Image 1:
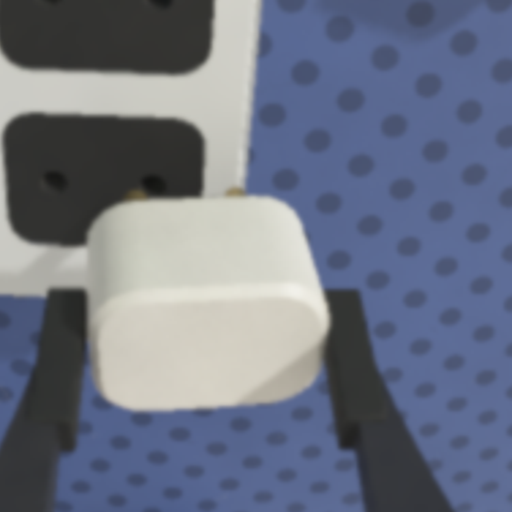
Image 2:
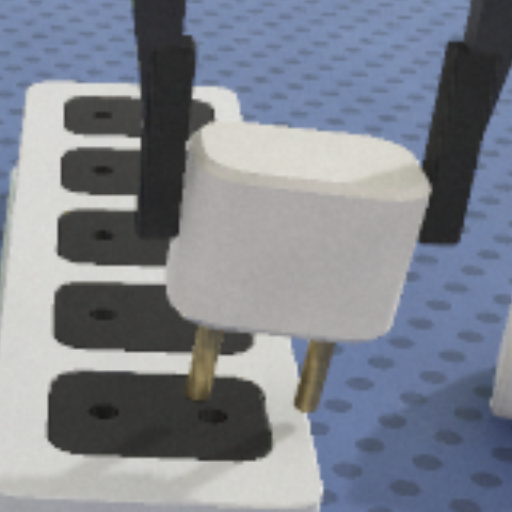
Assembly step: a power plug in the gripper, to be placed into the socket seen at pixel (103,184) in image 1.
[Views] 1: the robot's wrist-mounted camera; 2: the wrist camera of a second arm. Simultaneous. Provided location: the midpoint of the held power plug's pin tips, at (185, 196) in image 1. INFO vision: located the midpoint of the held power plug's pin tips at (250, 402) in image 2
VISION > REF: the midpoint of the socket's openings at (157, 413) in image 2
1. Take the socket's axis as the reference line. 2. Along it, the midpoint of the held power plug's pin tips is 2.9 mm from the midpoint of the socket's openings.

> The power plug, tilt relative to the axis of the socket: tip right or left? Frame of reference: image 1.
left
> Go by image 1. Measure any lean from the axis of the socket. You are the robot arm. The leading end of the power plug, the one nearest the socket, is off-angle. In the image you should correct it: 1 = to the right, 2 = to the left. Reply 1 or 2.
1
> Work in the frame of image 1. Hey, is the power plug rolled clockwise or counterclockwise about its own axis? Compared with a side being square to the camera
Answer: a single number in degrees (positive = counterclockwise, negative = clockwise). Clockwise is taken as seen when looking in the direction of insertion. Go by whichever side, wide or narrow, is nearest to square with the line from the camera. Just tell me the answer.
-8
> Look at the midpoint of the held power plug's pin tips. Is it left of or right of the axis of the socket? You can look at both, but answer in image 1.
right
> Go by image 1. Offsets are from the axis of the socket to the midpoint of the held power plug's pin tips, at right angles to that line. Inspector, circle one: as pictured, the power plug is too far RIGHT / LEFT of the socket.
Right
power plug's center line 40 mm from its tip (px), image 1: (207, 341)
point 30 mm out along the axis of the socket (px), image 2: (174, 249)
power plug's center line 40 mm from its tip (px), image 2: (305, 175)
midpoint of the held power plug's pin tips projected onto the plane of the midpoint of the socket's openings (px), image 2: (248, 417)
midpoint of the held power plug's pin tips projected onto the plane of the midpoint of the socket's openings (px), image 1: (185, 188)
